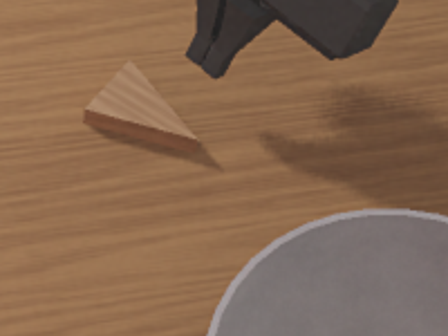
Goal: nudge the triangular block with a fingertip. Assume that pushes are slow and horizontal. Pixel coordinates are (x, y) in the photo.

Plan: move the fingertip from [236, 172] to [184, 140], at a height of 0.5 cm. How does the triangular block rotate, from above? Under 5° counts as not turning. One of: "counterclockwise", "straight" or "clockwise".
straight
